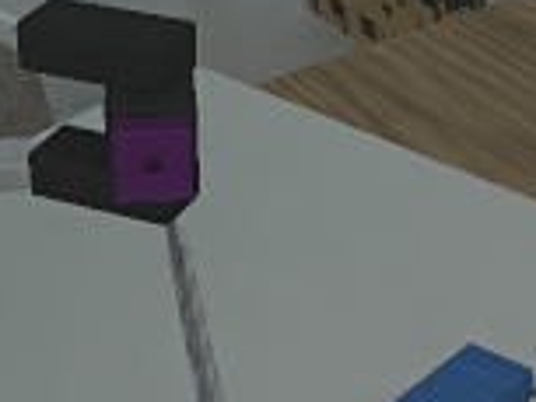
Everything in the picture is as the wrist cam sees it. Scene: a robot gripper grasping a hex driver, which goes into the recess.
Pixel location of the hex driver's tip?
[174, 229]

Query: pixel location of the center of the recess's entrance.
[152, 167]

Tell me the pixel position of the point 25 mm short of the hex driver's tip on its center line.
[188, 298]

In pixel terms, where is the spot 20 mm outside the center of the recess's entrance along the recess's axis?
[155, 225]

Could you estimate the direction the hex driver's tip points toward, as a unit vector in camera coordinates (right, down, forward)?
[-0.09, -0.39, 0.92]

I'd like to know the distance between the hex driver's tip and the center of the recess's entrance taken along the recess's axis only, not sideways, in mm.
21.3

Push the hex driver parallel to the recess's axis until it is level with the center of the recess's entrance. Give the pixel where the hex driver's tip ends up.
[170, 166]

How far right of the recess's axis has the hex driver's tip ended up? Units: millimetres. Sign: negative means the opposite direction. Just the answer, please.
+3.2

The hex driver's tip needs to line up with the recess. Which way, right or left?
Left

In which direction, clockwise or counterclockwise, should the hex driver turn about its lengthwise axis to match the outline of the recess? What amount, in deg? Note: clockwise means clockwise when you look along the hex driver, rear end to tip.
Unclear from this view: probably between 16° clockwise and 31° counterclockwise. I'd look again from closer, or from another side.

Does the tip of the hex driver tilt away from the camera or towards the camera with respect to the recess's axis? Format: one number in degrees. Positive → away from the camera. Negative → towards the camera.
+7

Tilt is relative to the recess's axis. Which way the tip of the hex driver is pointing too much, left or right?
It points too much to the left.

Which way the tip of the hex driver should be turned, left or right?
It should be turned to the right.

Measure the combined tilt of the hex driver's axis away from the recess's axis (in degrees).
8
